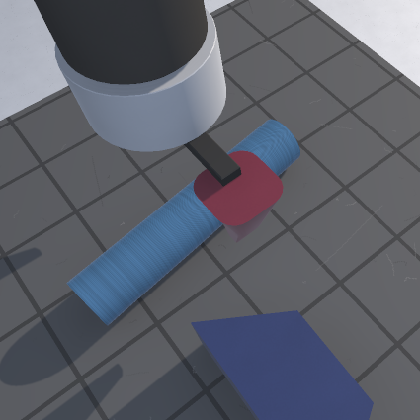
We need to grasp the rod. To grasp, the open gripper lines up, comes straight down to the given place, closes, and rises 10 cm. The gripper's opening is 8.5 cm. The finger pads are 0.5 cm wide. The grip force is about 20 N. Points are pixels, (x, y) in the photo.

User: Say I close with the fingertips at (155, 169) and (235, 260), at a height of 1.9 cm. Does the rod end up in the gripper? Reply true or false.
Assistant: true
